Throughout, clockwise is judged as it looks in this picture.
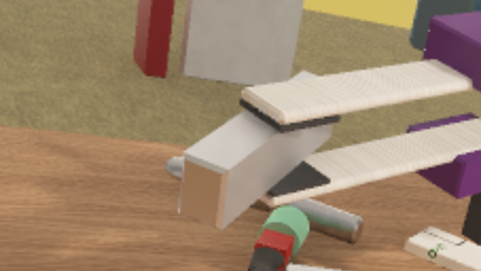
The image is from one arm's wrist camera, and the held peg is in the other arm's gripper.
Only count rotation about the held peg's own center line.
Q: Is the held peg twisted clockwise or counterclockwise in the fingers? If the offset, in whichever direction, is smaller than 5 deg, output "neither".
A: neither
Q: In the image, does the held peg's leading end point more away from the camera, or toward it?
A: toward
